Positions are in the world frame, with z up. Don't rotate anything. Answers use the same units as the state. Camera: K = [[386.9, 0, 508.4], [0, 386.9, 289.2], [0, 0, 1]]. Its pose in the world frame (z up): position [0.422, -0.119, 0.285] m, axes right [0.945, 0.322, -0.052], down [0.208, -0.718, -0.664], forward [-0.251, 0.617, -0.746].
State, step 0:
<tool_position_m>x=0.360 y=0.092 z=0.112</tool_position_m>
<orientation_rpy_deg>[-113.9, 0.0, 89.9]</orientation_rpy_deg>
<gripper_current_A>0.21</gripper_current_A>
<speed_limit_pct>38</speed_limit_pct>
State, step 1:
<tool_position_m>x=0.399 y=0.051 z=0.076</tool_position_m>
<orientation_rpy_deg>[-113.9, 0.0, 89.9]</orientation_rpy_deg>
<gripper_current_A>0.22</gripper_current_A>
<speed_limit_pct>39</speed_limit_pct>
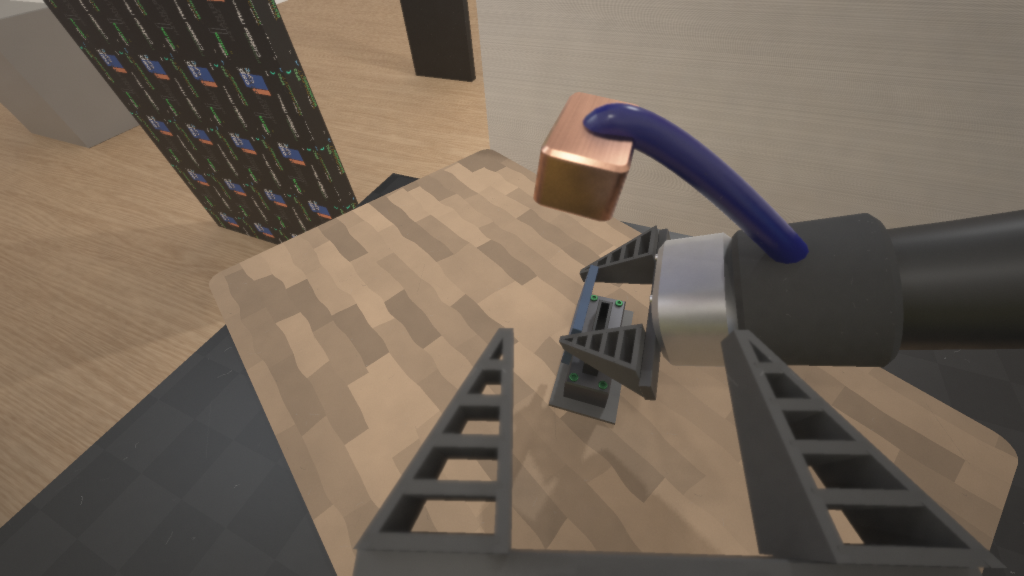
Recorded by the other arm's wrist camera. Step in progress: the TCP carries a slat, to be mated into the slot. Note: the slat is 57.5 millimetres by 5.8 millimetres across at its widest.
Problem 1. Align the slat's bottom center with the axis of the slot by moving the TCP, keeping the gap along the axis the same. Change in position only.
x=0.018 y=0.012 z=0.000

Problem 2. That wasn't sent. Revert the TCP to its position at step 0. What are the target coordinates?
x=0.360 y=0.092 z=0.112
